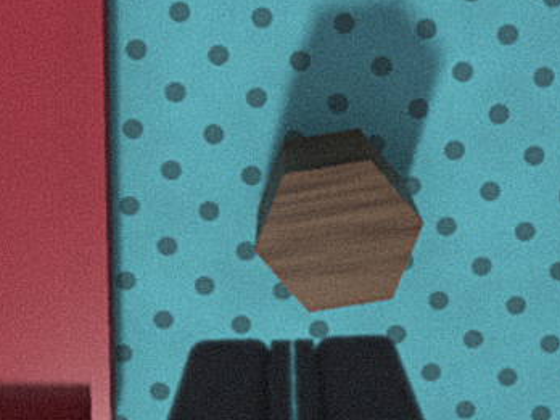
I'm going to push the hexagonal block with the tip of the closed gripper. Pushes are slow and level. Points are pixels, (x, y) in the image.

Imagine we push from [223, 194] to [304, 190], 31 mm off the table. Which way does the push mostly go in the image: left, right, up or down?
right

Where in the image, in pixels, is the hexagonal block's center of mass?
[335, 215]

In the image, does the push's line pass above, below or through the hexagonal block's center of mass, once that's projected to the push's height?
Above it

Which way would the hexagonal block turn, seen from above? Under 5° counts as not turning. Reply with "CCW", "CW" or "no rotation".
CW
